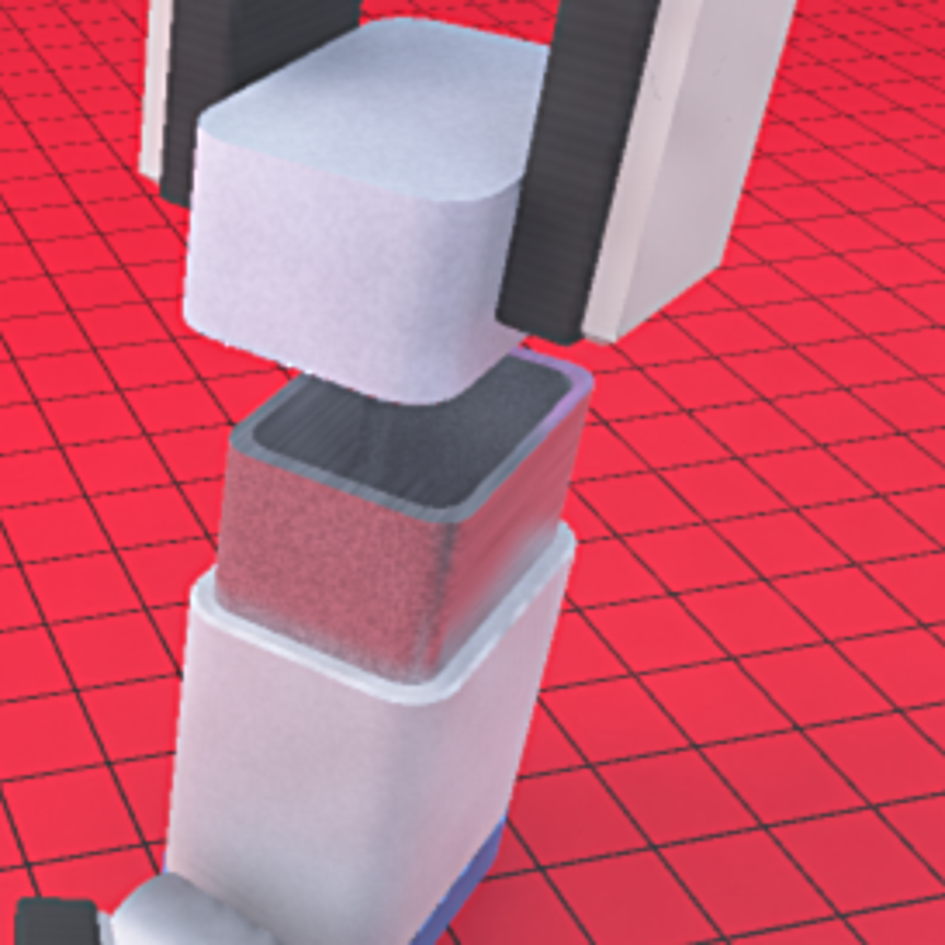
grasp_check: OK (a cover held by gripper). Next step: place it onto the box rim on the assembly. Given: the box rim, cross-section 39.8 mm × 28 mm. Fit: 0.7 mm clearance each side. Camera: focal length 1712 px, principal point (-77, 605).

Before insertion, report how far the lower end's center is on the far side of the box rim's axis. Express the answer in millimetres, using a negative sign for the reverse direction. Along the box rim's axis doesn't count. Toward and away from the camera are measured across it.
5.2
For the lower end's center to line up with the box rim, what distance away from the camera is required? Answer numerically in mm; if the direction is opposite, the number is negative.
-5.2
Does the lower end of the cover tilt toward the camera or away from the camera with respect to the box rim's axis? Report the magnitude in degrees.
0.0°
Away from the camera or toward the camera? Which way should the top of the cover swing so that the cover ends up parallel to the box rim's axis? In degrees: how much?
0.0°
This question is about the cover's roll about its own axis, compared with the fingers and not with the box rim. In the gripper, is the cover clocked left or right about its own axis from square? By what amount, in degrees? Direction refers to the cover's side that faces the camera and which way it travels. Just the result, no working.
Right, 4.3°
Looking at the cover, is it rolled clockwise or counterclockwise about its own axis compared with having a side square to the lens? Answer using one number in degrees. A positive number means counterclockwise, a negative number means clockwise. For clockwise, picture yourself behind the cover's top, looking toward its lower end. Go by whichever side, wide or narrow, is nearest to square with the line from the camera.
-24.4
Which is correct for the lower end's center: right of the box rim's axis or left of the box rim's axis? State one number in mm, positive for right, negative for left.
-4.4
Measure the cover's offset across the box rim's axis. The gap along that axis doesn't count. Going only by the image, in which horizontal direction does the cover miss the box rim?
Leftward
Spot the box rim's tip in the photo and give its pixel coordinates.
(415, 407)
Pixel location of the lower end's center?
(394, 290)
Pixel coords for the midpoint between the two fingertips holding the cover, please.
(411, 230)
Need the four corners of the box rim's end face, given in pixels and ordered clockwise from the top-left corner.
(214, 443), (382, 304), (605, 373), (455, 533)
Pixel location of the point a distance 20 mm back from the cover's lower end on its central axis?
(422, 116)
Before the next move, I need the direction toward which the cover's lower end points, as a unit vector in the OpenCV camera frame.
[0.02, 0.79, 0.61]
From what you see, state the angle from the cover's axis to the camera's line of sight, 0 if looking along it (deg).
63.4°
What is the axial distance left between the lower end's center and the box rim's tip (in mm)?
11.3 mm
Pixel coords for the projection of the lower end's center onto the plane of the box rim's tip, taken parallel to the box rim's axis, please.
(379, 379)
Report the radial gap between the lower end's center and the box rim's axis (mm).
6.8 mm
